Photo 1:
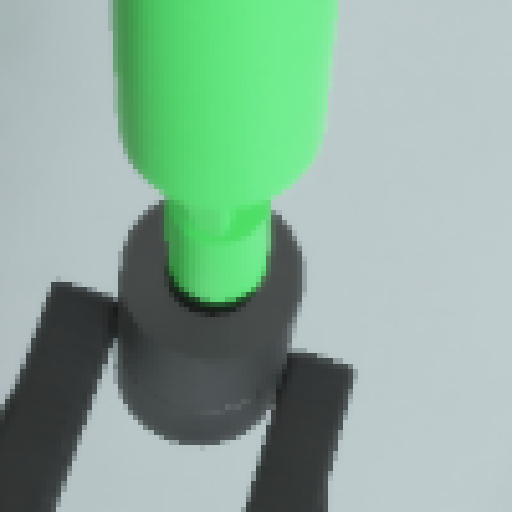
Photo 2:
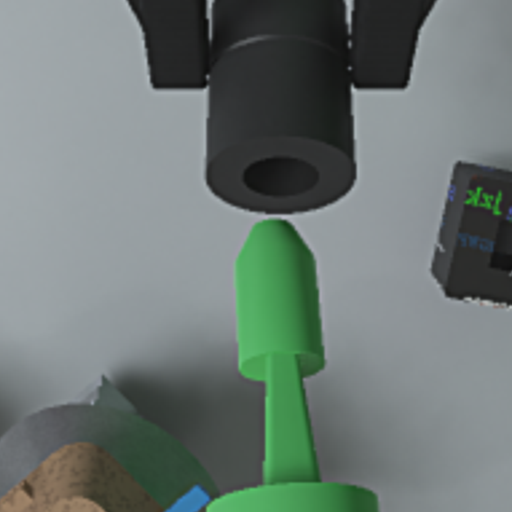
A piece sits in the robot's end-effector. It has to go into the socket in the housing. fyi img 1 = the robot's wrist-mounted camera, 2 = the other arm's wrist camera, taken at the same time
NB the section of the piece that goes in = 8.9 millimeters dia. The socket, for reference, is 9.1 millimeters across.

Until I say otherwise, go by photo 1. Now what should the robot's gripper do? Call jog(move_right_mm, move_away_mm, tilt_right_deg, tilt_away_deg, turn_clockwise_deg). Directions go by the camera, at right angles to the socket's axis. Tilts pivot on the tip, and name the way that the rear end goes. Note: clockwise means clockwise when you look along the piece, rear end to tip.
jog(-0.5, 4.2, 3, -1, 0)
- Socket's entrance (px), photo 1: [212, 271]
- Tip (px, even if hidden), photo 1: [217, 275]
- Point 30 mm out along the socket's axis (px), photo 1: [233, 129]
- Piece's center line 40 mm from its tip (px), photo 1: [222, 48]
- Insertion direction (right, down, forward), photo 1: [-0.06, 0.51, 0.86]
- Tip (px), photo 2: [272, 228]
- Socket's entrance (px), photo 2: [280, 177]
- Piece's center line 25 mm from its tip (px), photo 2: [288, 456]
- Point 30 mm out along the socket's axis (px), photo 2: [283, 428]
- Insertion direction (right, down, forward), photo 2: [0.00, -0.82, 0.57]
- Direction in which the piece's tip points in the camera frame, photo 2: [-0.06, -0.83, 0.55]
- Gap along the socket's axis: 9 mm
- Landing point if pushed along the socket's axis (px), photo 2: [272, 158]
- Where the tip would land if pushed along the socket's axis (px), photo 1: [211, 313]
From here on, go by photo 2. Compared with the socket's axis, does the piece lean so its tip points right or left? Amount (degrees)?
Left, 3°
